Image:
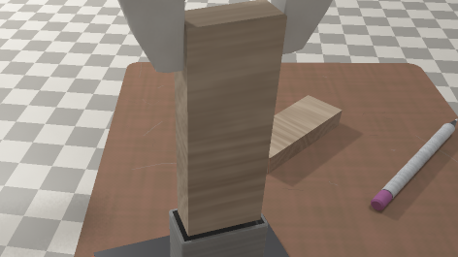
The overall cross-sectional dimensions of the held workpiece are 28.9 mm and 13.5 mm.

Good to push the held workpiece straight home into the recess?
Yes. It's lined up and straight, so push it straight in.
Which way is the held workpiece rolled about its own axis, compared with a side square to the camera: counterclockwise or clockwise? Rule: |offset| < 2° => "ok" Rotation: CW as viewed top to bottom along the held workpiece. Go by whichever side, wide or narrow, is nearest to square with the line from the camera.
counterclockwise
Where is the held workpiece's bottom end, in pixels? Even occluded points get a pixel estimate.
(218,216)
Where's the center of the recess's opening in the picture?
(217,217)
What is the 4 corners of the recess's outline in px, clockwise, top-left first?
(172,211), (247,194), (264,223), (184,241)
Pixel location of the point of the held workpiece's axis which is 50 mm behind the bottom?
(224,106)
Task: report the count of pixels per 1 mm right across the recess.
2.6
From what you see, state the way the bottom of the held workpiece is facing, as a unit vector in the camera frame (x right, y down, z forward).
[0.04, 0.77, 0.63]
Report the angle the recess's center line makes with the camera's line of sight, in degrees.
45°
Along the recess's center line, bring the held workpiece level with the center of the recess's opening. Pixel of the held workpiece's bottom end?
(218,216)
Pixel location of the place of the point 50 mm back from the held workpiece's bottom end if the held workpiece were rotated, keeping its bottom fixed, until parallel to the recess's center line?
(224,106)
